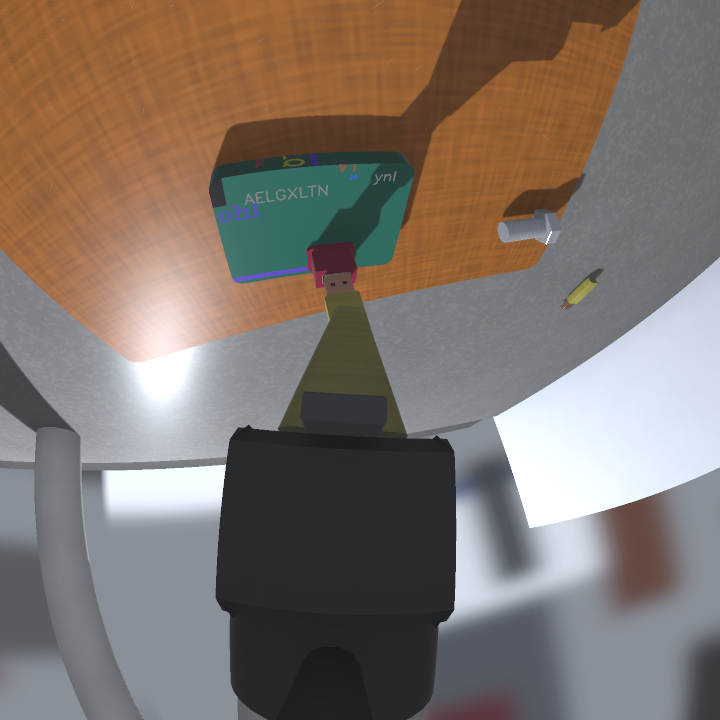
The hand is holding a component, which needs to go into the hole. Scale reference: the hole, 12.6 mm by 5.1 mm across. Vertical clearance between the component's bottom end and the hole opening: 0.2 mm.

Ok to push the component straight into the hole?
Not yet. Twist the component 3° clockwise, as seen from its tail end. Then slide it straight in.

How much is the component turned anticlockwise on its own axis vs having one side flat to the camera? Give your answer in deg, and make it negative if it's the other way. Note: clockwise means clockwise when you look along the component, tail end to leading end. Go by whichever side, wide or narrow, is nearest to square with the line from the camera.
-10
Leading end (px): (336, 277)
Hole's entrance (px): (336, 277)
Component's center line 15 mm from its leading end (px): (343, 302)
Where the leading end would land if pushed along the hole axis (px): (336, 277)
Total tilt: 1°
